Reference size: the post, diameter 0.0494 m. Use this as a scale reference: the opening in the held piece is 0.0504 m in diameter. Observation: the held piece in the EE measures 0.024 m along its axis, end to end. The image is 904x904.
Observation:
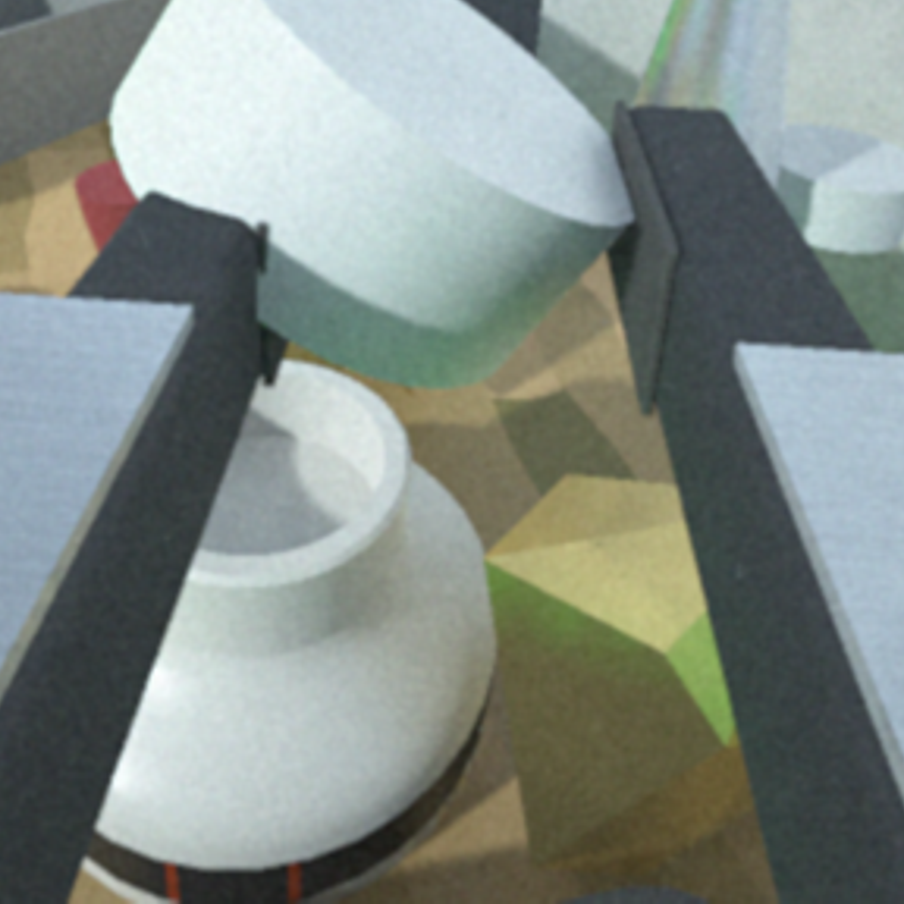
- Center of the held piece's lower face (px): [327, 208]
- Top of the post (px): [260, 453]
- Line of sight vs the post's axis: 46.0°
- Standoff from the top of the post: 57.8 mm
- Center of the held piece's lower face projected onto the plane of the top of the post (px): [320, 554]
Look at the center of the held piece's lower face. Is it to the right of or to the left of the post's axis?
Right
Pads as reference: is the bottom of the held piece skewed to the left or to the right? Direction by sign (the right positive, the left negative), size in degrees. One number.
-32.8
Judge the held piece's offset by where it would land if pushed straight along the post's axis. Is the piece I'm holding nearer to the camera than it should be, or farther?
It's nearer than it should be.
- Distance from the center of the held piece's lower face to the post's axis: 22.5 mm
